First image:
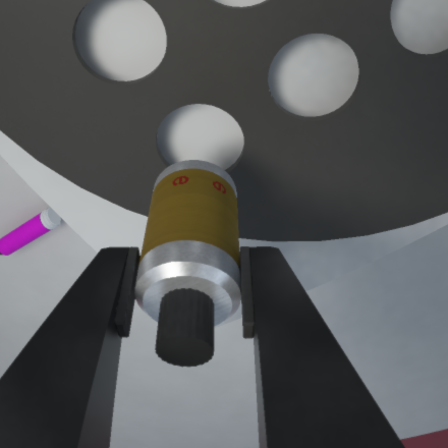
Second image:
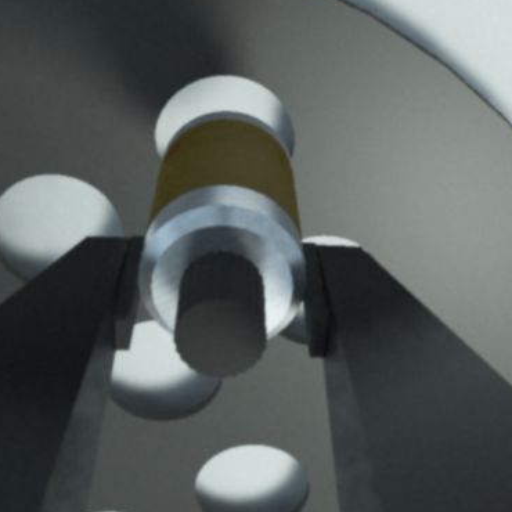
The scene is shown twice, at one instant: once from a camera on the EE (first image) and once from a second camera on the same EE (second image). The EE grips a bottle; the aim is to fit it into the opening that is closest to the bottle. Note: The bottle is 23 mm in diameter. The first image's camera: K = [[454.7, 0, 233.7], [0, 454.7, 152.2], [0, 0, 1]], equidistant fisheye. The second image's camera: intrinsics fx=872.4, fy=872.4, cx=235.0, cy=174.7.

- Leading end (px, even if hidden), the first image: (195, 190)
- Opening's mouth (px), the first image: (199, 144)
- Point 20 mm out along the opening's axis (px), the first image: (195, 181)
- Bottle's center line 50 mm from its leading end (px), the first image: (185, 340)
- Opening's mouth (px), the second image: (224, 142)
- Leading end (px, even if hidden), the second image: (226, 168)
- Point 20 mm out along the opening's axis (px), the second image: (224, 185)
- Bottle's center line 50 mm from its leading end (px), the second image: (220, 326)
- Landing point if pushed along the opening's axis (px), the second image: (226, 127)
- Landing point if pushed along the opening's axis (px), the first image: (199, 153)

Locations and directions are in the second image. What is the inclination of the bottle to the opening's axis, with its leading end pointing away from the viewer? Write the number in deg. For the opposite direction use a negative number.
+1

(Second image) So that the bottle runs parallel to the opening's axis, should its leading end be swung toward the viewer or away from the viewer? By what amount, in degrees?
Toward, 1 degree

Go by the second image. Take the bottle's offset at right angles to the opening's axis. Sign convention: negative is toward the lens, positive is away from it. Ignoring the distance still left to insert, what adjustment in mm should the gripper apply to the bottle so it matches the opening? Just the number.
3

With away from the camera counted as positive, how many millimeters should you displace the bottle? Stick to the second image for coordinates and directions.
3 mm

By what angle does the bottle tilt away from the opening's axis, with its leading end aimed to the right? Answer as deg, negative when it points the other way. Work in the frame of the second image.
+1

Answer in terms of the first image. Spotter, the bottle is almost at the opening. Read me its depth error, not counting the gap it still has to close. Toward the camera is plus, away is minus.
-3 mm
